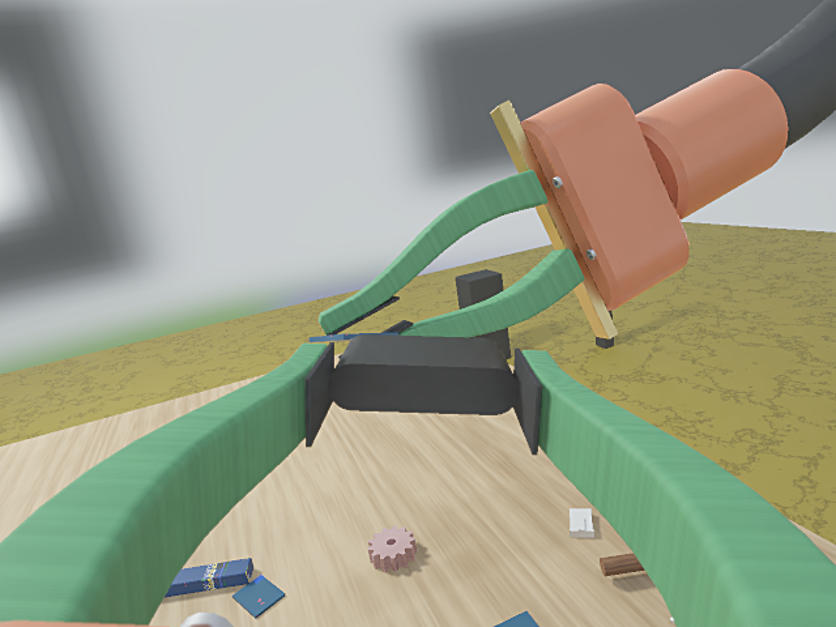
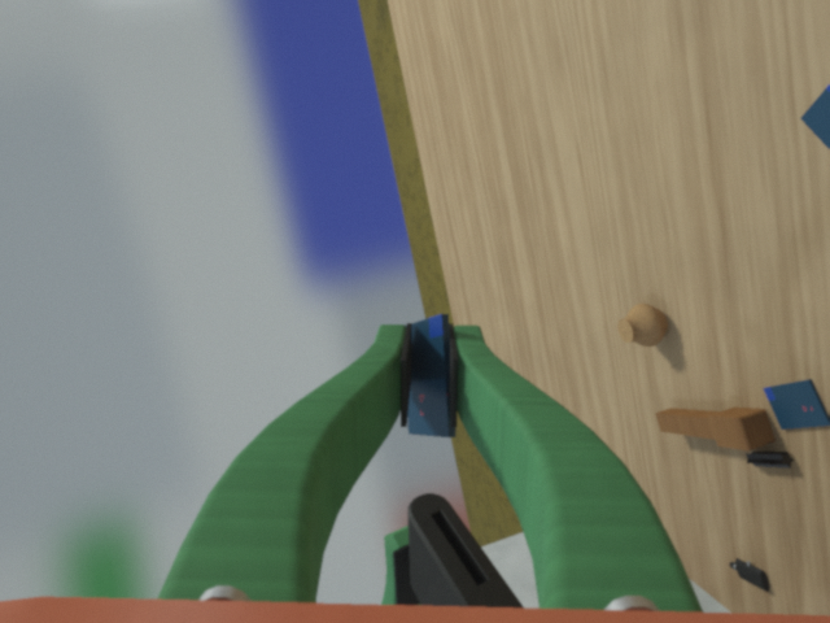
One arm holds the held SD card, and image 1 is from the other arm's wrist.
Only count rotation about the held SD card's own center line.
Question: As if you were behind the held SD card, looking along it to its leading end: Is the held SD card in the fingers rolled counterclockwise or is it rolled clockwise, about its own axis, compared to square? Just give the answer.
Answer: Counterclockwise
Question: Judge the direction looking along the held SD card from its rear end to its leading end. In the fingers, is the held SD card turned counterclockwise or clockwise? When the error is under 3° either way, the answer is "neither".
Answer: Counterclockwise
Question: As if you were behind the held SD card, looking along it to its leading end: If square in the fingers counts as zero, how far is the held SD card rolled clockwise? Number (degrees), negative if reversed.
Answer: -28
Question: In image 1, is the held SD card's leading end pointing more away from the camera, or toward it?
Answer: Toward
